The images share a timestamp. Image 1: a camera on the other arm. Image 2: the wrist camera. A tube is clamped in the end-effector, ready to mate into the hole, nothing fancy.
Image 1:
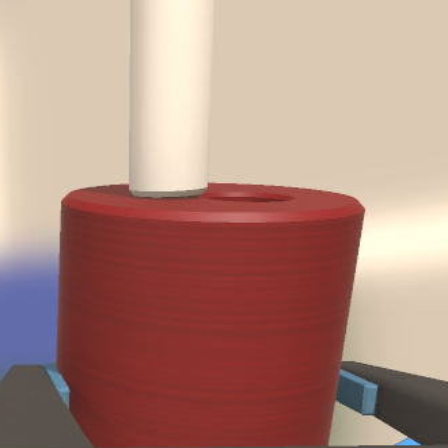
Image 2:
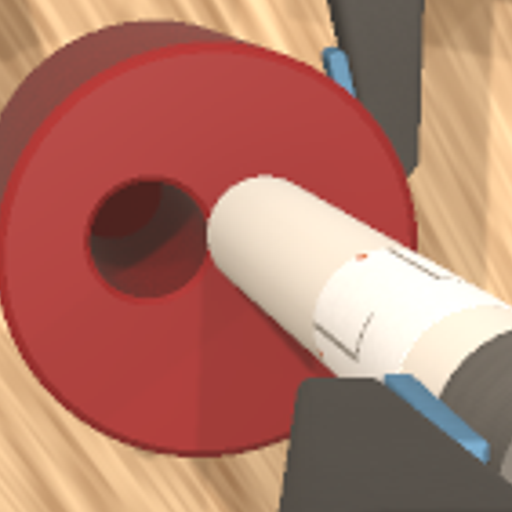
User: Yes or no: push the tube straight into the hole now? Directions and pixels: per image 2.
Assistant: No. Tilt the tube's tail end 2.8° left, pivoting on its tip. Shift the tube 12.9 mm left and 1.3 mm down in the image. Then guide it straight in.
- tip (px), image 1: (167, 193)
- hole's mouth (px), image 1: (246, 196)
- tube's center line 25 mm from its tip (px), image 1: (171, 39)
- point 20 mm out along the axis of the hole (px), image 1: (259, 72)
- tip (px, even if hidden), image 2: (261, 231)
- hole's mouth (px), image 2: (149, 241)
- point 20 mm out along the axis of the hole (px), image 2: (171, 271)
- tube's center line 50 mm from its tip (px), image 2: (385, 320)
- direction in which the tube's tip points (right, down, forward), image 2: [-0.04, -0.20, 0.98]
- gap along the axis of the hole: 0.4 mm
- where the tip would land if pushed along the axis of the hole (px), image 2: (260, 230)
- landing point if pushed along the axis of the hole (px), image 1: (167, 196)
